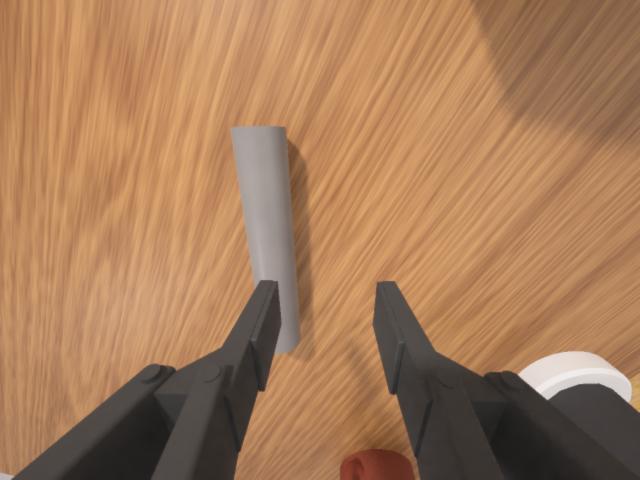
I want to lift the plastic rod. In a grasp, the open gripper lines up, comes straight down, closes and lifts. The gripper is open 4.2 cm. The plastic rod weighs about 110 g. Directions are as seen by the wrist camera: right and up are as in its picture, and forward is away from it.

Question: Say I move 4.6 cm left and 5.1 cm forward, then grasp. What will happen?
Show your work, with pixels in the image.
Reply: Open fingertips: (223, 282) and (286, 282)
Their height above the table: 3.5 cm
Way in: clear.
Between the pads: nothing. They close 0.3 cm short of it.
Answer: The fingers miss it, and close on air.
